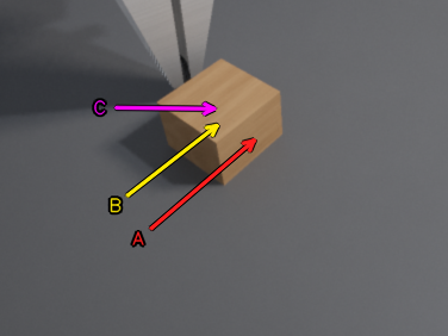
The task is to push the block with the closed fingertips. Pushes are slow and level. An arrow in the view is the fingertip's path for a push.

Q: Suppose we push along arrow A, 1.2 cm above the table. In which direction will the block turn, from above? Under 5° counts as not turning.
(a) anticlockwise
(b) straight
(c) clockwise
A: a
